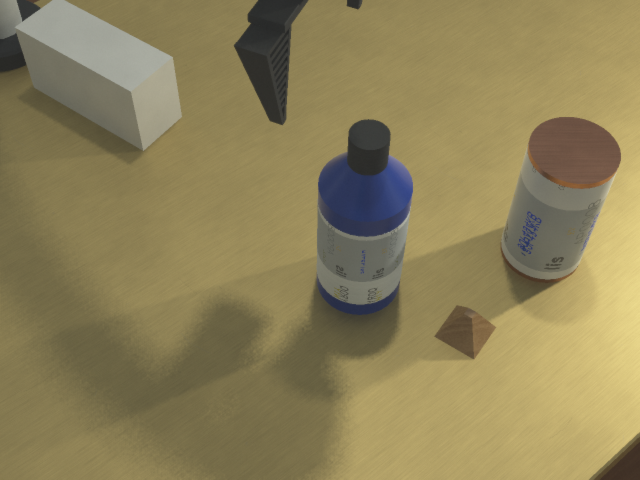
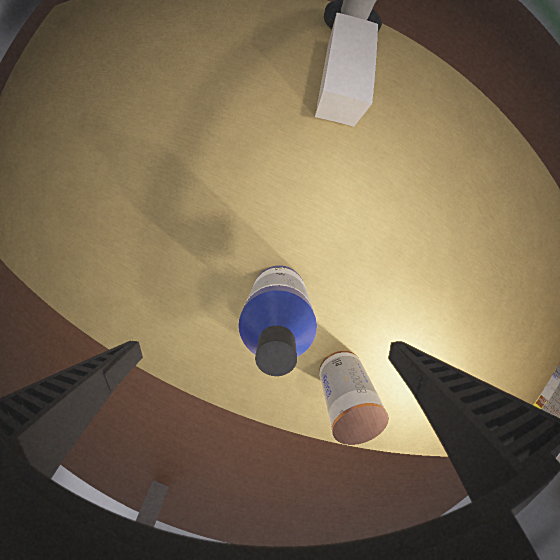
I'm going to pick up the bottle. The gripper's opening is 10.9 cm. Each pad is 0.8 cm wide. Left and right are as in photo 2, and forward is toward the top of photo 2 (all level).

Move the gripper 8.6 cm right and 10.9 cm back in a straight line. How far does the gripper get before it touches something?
All the way
